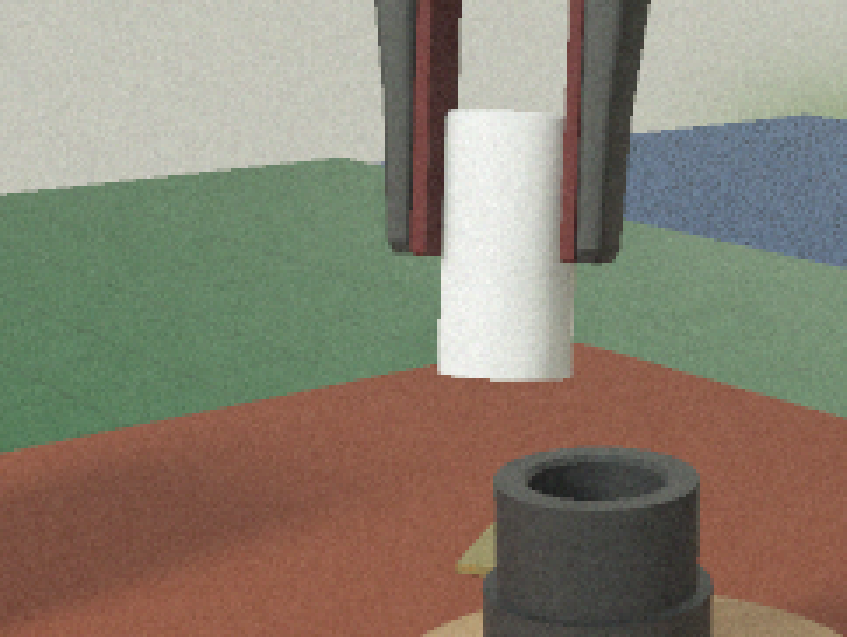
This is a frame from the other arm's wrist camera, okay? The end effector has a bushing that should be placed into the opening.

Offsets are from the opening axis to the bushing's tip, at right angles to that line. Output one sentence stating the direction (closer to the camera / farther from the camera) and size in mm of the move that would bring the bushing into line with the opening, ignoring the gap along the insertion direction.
Move it 14.3 mm farther from the camera.

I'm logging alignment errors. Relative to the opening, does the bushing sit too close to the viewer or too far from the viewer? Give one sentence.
It sits too close to the viewer.

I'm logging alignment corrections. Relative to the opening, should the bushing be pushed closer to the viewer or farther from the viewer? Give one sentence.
It should be pushed farther from the viewer.

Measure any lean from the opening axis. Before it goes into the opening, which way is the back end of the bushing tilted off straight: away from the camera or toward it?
The back end is tilted 10° away from the camera.

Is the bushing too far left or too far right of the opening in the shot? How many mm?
Left, 11.8 mm

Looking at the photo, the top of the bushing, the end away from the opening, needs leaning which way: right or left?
left
